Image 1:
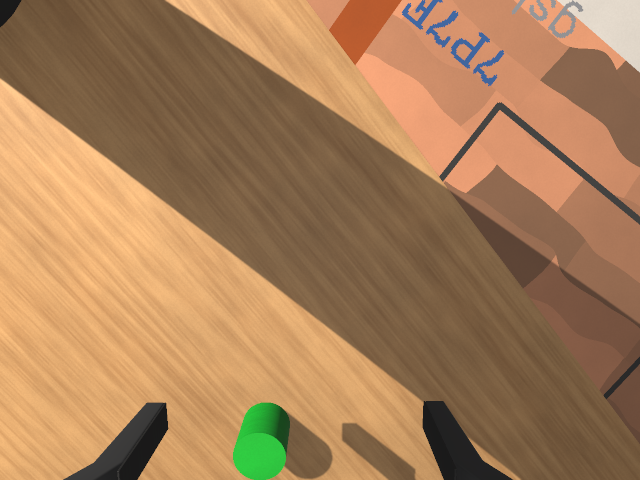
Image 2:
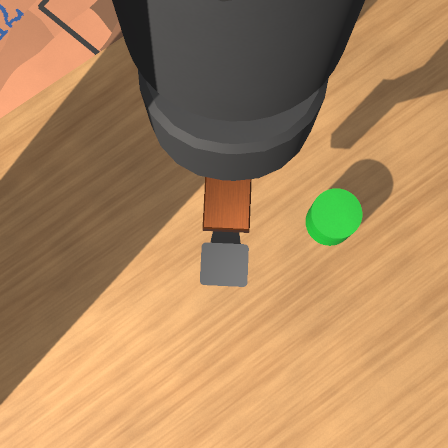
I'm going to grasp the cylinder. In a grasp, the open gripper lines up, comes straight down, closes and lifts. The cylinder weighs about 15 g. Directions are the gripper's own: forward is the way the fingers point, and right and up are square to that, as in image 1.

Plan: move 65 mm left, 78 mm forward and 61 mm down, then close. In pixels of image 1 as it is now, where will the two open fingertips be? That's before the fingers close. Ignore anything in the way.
[117, 430] and [274, 429]

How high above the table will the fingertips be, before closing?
4 mm

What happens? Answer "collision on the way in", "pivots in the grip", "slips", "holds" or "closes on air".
collision on the way in

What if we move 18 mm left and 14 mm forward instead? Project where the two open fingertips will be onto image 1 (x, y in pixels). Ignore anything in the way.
[136, 395] and [369, 393]

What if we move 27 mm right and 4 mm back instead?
[238, 421] and [500, 420]

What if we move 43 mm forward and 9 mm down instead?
[204, 378] and [398, 377]

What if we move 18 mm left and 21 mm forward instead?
[143, 385] and [366, 384]

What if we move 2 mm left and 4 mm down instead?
[163, 426] and [417, 424]

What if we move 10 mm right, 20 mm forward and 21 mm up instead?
[206, 338] and [435, 336]

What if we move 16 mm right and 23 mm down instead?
[215, 470] and [464, 469]

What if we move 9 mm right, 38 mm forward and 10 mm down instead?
[220, 384] and [419, 383]
